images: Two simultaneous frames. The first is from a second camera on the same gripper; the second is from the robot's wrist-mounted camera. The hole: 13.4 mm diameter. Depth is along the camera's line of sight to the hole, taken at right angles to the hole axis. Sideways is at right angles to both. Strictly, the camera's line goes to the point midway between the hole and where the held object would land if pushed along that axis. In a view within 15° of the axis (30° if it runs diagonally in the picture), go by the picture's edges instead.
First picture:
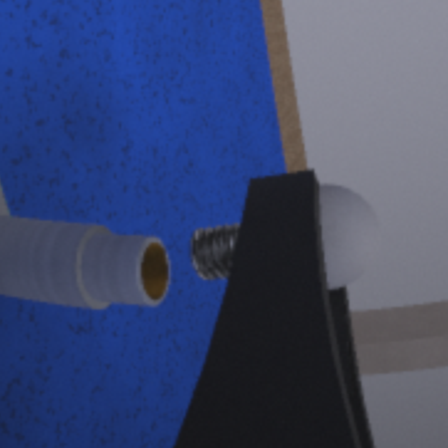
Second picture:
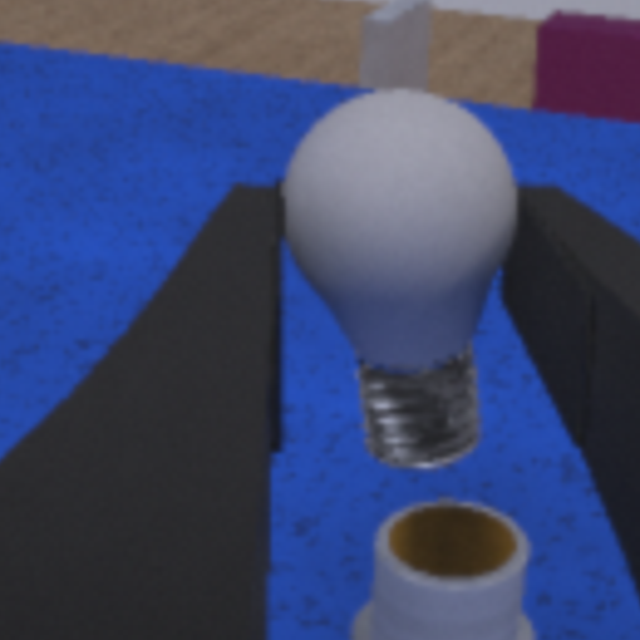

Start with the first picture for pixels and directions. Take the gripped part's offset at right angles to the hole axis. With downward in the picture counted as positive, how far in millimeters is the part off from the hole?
-4.1 mm
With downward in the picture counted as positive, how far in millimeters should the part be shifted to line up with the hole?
+4.1 mm
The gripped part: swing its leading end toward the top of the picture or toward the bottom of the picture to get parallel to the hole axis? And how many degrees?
6° up
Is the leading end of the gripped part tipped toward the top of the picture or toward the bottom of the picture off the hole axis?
down
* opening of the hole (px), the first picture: [155, 271]
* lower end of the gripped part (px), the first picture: [201, 254]
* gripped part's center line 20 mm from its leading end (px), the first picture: [295, 241]
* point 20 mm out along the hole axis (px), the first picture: [248, 272]
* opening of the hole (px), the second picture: [452, 540]
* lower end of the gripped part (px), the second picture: [423, 442]
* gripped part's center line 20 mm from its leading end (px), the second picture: [405, 263]
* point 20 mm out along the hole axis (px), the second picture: [466, 373]
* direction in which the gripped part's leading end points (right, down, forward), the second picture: [0.13, 0.96, 0.27]
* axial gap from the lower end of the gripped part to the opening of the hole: 10.7 mm
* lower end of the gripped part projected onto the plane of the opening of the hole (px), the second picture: [417, 527]
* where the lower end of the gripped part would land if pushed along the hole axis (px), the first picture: [153, 253]
